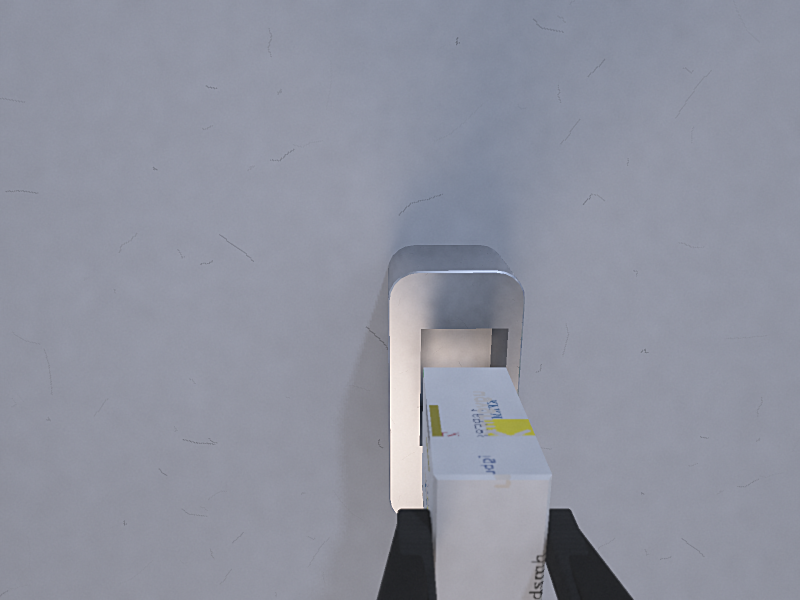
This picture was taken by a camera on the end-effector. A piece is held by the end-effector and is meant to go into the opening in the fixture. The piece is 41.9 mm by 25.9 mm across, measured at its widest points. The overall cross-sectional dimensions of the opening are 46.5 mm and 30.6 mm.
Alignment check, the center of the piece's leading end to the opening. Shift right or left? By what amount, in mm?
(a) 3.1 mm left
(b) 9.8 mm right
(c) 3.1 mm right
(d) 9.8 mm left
c
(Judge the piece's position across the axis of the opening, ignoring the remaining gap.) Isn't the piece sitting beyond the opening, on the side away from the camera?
Yes
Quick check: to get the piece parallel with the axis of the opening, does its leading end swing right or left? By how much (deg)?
Left, 1 degree
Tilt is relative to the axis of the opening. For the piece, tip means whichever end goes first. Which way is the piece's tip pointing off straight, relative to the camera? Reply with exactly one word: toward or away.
away
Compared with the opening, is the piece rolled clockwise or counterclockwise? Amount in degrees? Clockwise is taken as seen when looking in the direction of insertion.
0 degrees
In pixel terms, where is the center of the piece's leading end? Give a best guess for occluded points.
(462, 426)
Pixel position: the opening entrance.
(462, 389)
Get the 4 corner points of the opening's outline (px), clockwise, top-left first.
(421, 329), (508, 328), (501, 445), (419, 446)
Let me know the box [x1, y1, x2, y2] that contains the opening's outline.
[419, 328, 508, 446]
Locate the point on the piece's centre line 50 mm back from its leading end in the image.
(482, 526)
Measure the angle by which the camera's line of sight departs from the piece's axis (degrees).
29 degrees
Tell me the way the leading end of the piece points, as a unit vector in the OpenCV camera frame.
[0.00, -0.28, 0.96]
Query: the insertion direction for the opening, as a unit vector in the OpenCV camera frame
[-0.02, -0.31, 0.95]
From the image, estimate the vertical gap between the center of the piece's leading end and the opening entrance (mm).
23.2 mm
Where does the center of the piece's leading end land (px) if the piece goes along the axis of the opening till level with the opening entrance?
(454, 393)
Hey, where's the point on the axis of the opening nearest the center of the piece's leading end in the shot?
(471, 421)
